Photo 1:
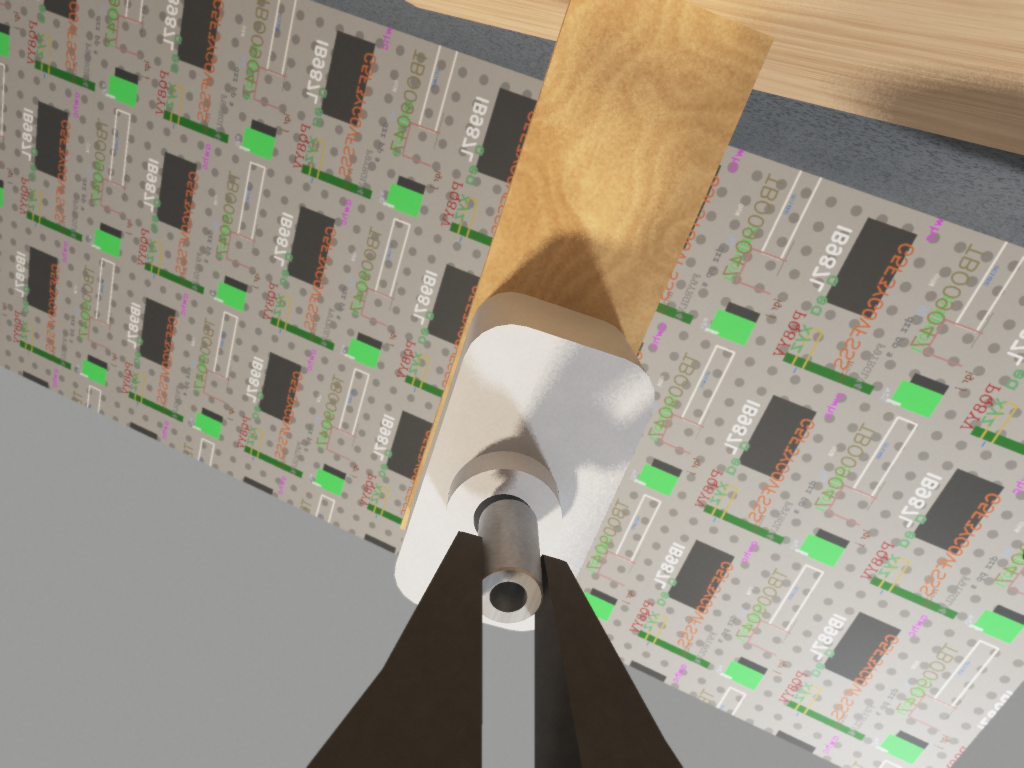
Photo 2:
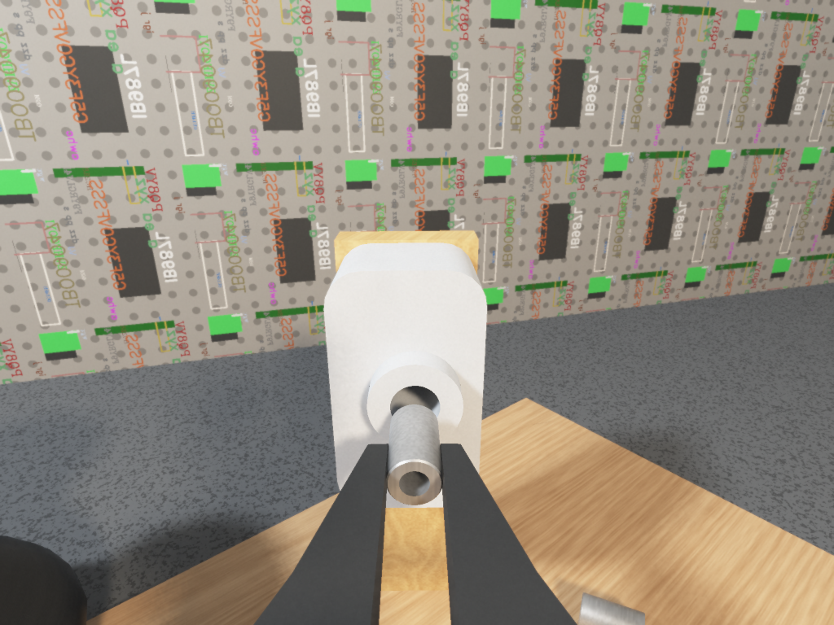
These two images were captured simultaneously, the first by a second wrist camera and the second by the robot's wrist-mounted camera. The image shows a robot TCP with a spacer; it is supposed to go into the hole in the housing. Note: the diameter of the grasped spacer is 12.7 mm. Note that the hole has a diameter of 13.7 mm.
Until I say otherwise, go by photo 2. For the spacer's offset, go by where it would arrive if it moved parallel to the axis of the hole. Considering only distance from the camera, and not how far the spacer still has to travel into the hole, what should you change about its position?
Move it closer to the camera
